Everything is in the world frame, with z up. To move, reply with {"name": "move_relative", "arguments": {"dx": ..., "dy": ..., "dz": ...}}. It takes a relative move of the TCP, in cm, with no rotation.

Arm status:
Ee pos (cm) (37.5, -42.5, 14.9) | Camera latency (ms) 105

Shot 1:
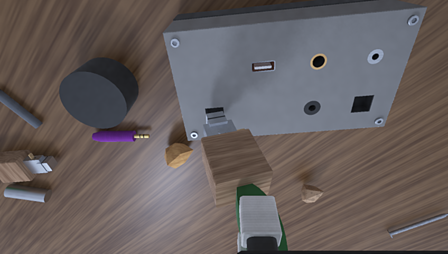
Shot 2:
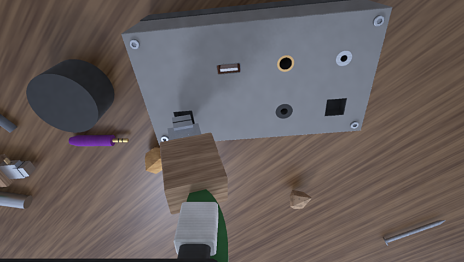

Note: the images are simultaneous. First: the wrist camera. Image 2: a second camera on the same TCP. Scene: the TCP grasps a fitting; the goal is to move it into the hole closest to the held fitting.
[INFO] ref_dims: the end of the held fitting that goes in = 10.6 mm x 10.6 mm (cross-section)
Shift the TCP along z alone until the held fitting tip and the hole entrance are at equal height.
{"name": "move_relative", "arguments": {"dx": 0.0, "dy": 0.0, "dz": -0.6}}

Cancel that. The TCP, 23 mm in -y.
{"name": "move_relative", "arguments": {"dx": 0.0, "dy": -2.3, "dz": 0.0}}

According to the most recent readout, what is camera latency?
105 ms
